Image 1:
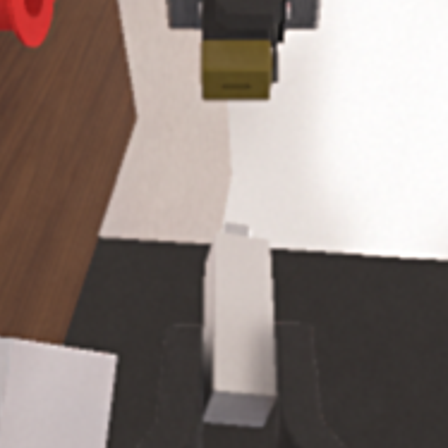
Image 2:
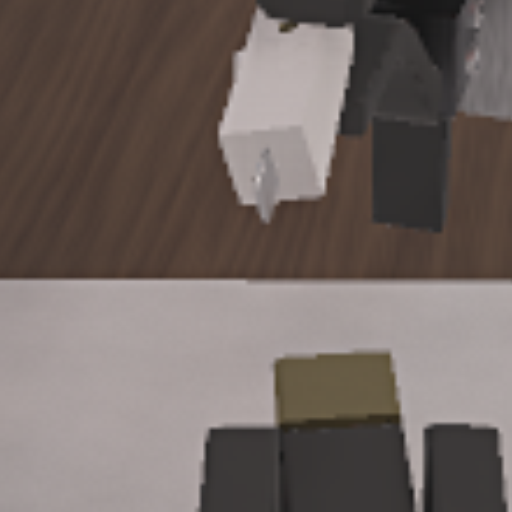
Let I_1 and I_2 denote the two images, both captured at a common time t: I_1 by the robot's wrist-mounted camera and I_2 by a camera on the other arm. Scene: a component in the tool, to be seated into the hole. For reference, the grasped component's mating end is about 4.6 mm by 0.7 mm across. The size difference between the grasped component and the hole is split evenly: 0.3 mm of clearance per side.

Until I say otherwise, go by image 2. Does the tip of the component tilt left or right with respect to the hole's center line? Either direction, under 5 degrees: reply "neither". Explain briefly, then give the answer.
Tip at (260, 205)
30 mm back along its center line: (304, 37)
If it were straight, that would be at (248, 38)
The difference has a component of 55.8 px right
At about 8.95 px/mm, that's 55.8 / 8.95 = 6.2 mm
Its rear end leans asin(6.2 / 30) = 12° that way, so its tip points left
Answer: Left
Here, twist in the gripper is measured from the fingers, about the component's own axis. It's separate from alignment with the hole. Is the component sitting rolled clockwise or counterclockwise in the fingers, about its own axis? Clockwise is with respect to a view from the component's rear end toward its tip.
Clockwise
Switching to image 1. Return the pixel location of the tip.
(236, 224)
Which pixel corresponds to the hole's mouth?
(236, 86)
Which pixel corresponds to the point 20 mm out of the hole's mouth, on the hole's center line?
(236, 174)
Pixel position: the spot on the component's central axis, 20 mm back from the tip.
(237, 320)
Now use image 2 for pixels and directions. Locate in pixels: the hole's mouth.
(332, 409)
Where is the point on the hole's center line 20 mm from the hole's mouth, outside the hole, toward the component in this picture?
(314, 251)
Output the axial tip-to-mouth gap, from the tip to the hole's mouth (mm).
27.4
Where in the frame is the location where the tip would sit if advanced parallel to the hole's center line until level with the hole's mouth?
(276, 414)
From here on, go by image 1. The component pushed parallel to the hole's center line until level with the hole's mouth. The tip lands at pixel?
(235, 102)
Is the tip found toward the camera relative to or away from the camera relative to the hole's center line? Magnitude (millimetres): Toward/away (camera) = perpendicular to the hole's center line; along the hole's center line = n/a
4.6 mm away
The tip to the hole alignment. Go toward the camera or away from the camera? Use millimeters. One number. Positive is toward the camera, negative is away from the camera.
4.6
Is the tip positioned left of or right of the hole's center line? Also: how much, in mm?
0.1 mm left
